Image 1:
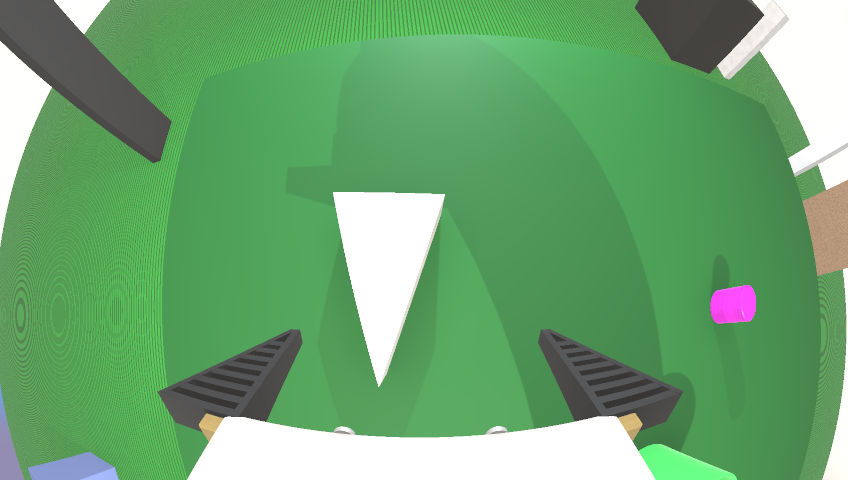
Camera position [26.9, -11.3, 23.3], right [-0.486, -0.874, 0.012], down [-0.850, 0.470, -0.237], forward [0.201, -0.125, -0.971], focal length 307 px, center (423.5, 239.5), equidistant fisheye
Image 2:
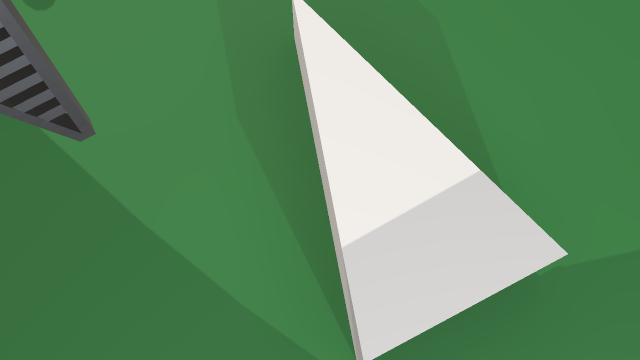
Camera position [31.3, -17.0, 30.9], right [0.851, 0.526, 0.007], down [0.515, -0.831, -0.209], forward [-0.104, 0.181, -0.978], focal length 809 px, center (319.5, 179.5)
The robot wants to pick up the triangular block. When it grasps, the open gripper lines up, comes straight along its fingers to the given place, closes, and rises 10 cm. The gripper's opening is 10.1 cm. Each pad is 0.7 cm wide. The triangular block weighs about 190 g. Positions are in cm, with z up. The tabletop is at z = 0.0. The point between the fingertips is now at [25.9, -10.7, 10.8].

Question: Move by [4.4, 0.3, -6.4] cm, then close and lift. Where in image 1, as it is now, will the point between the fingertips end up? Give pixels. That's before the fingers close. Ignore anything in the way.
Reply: [382, 271]

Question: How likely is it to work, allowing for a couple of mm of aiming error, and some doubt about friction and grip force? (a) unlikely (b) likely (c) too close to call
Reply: c

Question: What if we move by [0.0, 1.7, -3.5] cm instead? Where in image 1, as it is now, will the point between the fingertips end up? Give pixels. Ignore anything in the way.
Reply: [391, 350]

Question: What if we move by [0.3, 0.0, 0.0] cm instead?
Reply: [416, 335]
